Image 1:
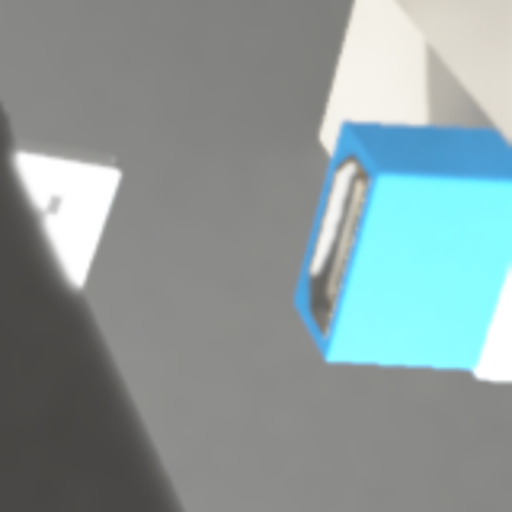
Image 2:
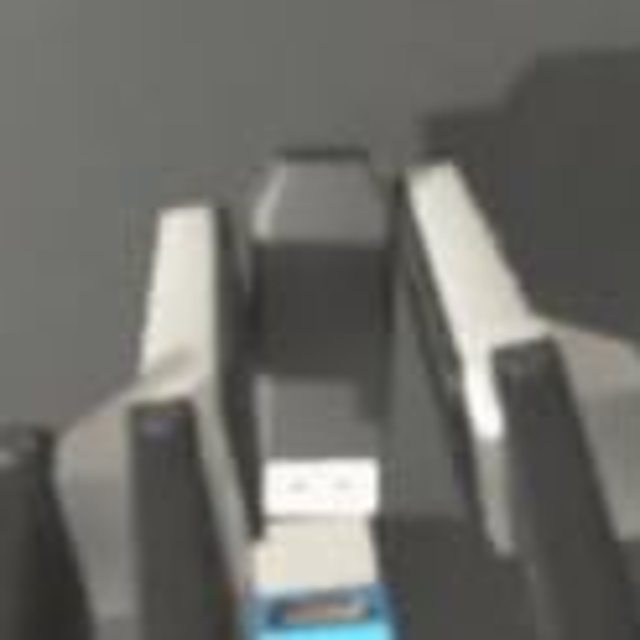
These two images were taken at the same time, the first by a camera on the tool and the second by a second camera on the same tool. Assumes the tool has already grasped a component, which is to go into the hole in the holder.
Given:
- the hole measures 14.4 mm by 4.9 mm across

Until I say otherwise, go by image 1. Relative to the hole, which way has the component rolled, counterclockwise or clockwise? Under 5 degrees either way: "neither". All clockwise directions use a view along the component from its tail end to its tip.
neither
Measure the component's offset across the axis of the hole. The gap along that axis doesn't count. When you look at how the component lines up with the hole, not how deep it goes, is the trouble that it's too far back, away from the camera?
No
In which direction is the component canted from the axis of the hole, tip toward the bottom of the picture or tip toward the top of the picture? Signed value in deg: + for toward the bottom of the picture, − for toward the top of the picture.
7
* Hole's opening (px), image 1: (334, 239)
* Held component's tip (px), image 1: (91, 230)
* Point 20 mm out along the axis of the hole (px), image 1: (94, 225)
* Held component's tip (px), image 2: (319, 503)
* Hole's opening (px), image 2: (321, 609)
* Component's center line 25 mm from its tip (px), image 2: (321, 338)
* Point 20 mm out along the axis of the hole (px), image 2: (308, 497)
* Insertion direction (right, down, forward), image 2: [0.12, 0.90, 0.42]
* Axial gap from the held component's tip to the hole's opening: 21 mm
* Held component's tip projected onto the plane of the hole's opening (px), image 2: (332, 623)
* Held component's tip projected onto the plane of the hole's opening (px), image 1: (350, 245)
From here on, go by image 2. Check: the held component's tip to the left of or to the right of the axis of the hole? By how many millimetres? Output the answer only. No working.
1 mm right
